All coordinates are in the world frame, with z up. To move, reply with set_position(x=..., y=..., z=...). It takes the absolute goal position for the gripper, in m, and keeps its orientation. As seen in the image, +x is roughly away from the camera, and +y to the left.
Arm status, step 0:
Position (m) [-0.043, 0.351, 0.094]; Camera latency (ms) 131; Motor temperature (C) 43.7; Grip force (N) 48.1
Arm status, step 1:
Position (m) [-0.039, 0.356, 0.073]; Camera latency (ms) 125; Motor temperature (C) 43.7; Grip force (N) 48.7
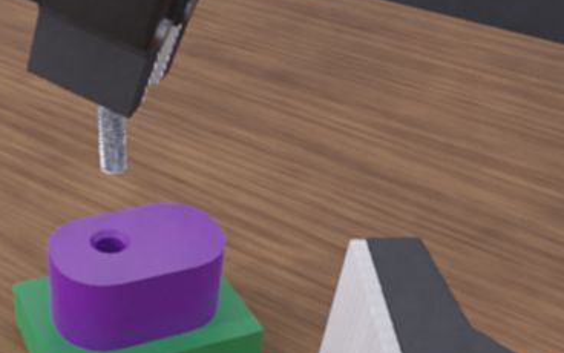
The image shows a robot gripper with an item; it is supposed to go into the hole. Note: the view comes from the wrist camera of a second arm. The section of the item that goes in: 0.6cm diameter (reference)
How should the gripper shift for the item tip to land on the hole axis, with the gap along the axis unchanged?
set_position(x=-0.041, y=0.357, z=0.073)

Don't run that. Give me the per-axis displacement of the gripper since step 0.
[0.004, 0.005, -0.021]

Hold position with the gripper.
set_position(x=-0.039, y=0.356, z=0.073)
